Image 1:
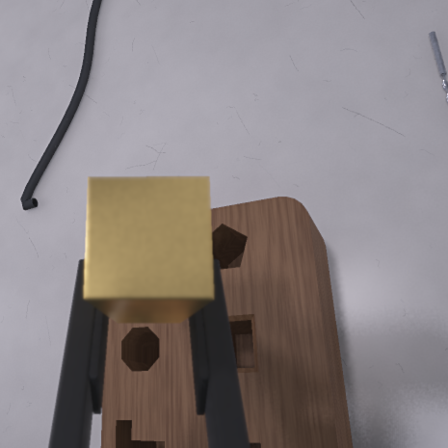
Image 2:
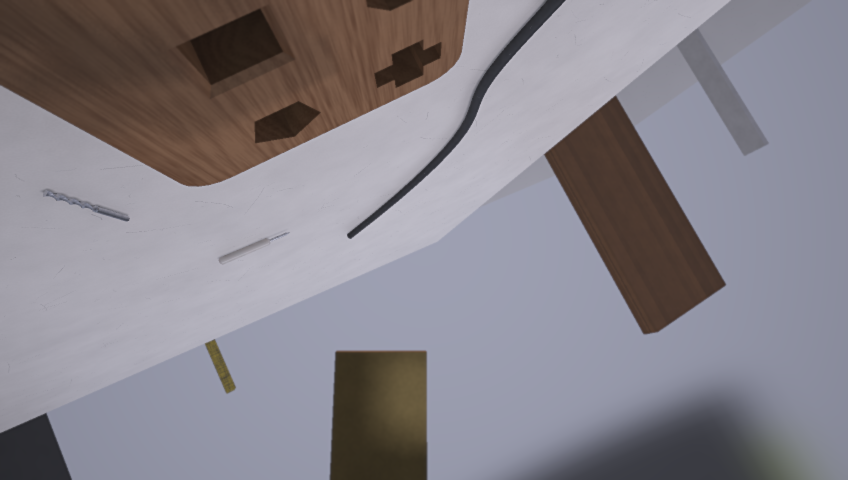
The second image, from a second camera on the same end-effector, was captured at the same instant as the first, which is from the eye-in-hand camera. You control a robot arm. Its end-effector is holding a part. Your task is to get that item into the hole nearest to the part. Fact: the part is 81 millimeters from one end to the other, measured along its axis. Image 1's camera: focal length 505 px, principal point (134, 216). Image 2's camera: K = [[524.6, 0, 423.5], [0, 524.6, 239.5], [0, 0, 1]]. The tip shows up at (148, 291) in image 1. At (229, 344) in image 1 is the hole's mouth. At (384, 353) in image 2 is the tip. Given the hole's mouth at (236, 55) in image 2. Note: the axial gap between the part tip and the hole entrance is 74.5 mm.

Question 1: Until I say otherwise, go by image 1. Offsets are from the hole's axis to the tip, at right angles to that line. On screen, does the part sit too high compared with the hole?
Yes
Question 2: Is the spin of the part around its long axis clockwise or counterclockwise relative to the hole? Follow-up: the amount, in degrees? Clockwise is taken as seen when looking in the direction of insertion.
2 degrees clockwise
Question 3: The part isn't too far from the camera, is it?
Yes, it is.
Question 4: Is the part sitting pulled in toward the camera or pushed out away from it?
Pushed out away from the camera, 3.2 mm.
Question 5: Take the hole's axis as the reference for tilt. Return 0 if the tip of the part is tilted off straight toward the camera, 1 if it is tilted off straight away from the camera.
1
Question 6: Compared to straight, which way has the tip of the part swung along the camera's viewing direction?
Away from the camera
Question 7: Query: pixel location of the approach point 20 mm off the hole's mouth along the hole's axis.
(212, 337)
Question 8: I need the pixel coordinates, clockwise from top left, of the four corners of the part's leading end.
(118, 260), (179, 260), (180, 323), (117, 323)
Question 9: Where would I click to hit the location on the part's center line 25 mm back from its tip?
(148, 281)
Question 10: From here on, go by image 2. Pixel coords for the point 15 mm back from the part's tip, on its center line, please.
(383, 424)
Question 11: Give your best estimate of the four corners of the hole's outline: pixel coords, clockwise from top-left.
(177, 52), (262, 13), (286, 58), (214, 92)
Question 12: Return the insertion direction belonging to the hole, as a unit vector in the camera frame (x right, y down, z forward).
[-0.45, -0.88, 0.13]
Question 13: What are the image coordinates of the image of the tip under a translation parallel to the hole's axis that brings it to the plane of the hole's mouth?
(248, 69)
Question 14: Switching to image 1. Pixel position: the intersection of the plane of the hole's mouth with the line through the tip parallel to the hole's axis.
(227, 327)
